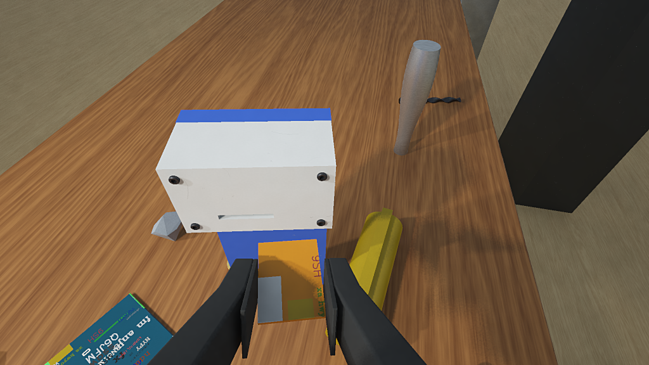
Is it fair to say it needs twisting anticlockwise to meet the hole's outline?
Yes
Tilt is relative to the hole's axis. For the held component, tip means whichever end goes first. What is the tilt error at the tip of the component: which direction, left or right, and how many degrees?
Left, 5°
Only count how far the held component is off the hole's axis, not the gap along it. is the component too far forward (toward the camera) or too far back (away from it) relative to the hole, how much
too far forward, 6.8 mm
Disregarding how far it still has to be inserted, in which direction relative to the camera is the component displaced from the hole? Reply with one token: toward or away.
toward
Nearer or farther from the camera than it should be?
nearer
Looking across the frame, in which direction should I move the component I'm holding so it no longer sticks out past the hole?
To the left.
